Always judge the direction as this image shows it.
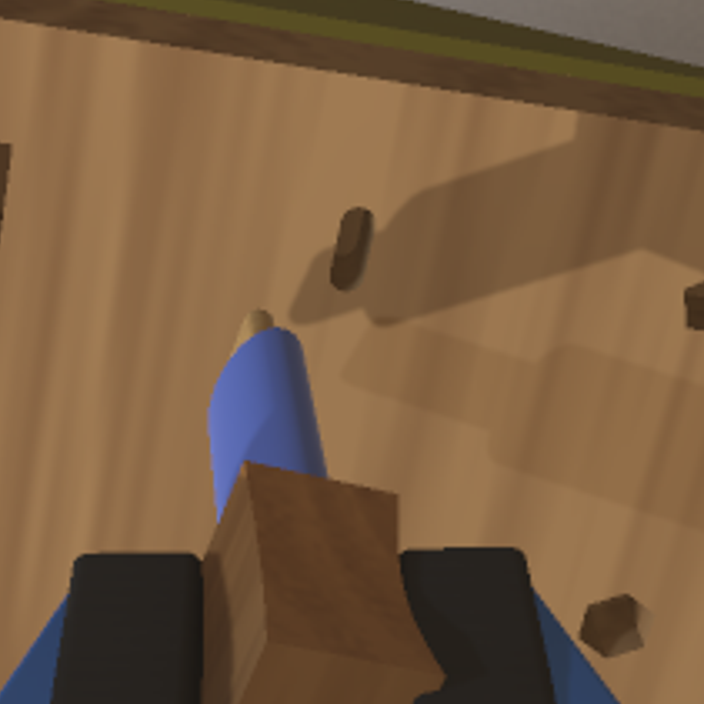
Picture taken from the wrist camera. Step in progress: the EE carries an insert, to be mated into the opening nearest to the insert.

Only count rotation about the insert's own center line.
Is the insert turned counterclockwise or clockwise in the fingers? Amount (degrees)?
21° clockwise
